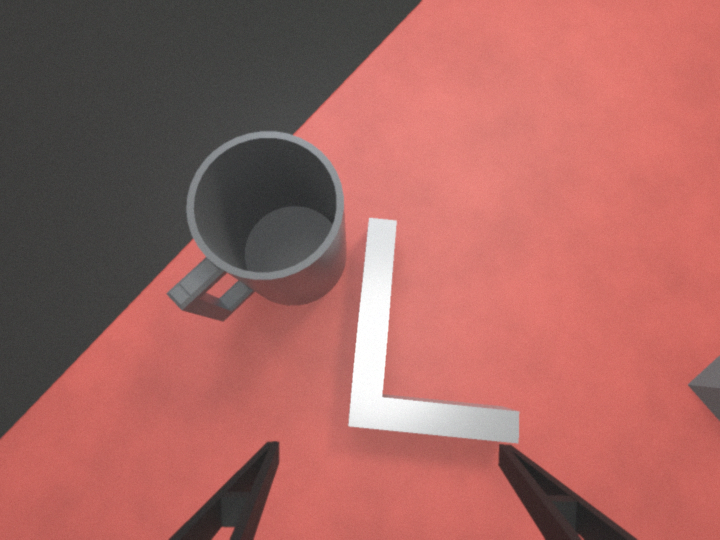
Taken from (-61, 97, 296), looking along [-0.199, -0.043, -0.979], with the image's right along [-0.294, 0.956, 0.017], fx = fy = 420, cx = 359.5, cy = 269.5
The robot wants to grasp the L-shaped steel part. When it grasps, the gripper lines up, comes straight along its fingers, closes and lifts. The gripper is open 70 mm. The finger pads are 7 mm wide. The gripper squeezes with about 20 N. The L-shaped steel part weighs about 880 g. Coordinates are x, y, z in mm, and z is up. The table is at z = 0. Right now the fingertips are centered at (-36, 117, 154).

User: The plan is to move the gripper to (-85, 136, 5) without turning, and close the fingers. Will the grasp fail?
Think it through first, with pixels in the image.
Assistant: Open fingertips: (366, 339) and (468, 340)
Their height above the table: 5 mm
Way in: a finger hits the L-shaped steel part at (367, 352).
Answer: Yes.
